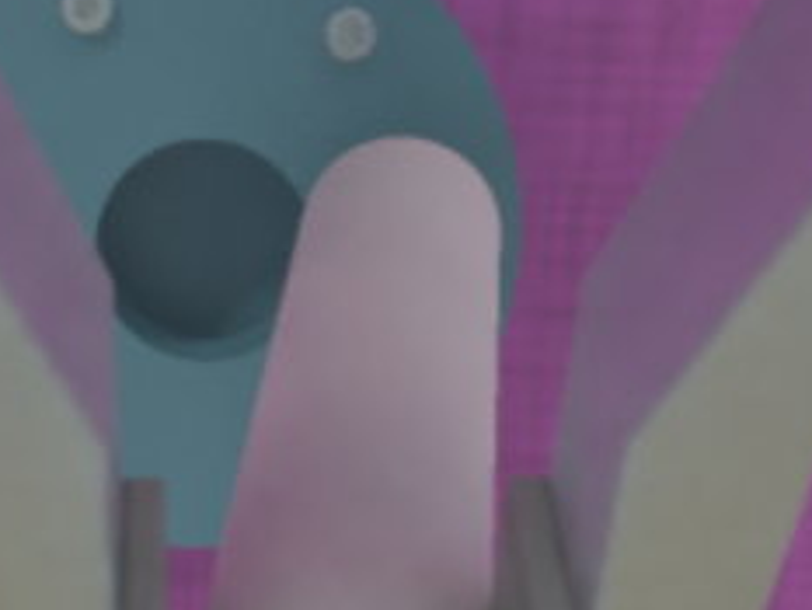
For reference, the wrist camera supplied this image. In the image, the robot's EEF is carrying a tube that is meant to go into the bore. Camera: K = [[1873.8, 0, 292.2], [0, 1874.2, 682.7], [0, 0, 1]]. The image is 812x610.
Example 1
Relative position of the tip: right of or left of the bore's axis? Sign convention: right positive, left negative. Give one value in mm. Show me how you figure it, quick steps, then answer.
Tip at (400, 234), bore at (205, 252)
Gap along the axis ≈ 8.2 mm
Pushed straight in, it lands at (392, 223)
Its miss has a component of 187.5 px right
Scale that way ≈ 10.67 px/mm
Offset = 187.5 / 10.67 = 17.6 mm
Final answer: 17.6

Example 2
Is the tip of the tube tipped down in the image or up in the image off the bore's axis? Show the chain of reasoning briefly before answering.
Tip at (400, 234)
50 mm back along its center line: (362, 516)
If it were straight, that would be at (472, 326)
The difference has a component of 196.8 px down in the image
At about 14.92 px/mm, that's 196.8 / 14.92 = 13.2 mm
Its tail end leans asin(13.2 / 50) = 15° that way, so its tip points up in the image
Final answer: up

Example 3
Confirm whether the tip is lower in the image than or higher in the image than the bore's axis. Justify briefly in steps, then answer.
Tip at (400, 234), bore at (205, 252)
Gap along the axis ≈ 8.2 mm
Pushed straight in, it lands at (392, 223)
Its miss has a component of 27.9 px up in the image
Scale that way ≈ 10.9 px/mm
Offset = 27.9 / 10.9 = 2.6 mm
Final answer: higher
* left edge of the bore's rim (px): (95, 253)
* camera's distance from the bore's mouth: 18.0 cm
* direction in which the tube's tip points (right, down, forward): [0.10, -0.58, 0.81]
